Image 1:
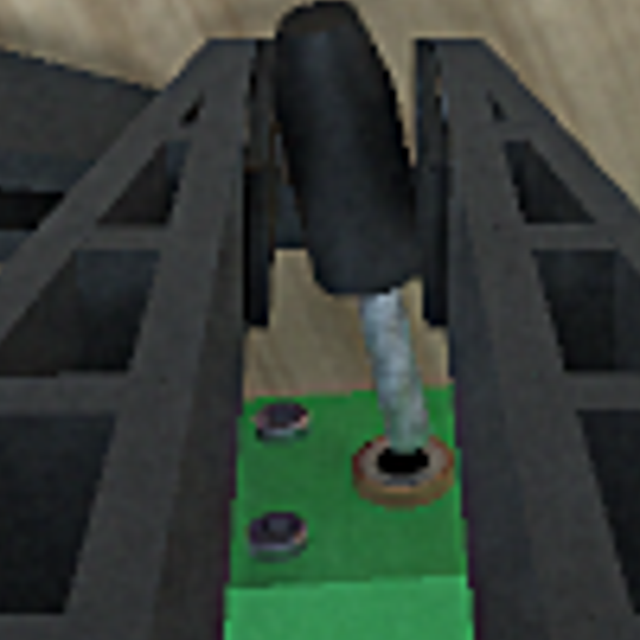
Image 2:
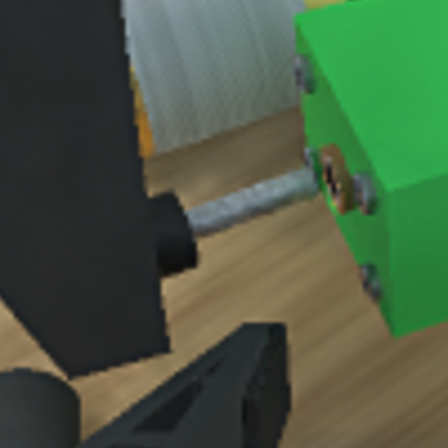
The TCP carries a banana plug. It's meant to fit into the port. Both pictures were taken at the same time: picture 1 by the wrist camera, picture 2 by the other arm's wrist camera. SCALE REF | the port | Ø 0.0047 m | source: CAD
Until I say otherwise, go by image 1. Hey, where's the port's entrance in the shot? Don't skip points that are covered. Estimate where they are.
(402, 461)
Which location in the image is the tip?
(410, 442)
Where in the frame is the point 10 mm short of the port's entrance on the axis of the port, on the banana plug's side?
(394, 358)
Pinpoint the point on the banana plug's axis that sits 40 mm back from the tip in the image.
(319, 29)
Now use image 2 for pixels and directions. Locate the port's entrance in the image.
(331, 180)
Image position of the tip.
(315, 180)
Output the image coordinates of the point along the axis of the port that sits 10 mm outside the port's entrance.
(256, 203)
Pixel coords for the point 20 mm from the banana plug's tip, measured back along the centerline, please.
(168, 233)
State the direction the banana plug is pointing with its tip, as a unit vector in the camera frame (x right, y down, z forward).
[0.86, -0.33, 0.39]
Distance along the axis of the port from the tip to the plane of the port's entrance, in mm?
1.8 mm
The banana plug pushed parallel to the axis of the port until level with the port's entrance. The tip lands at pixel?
(329, 176)
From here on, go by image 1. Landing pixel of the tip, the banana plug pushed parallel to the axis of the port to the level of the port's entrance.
(412, 460)
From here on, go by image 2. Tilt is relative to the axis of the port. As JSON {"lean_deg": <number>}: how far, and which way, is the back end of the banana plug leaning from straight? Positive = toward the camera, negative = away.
{"lean_deg": 6.9}
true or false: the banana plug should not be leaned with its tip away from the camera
true
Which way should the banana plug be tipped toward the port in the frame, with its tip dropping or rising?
dropping
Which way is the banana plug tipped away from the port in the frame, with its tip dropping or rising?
rising
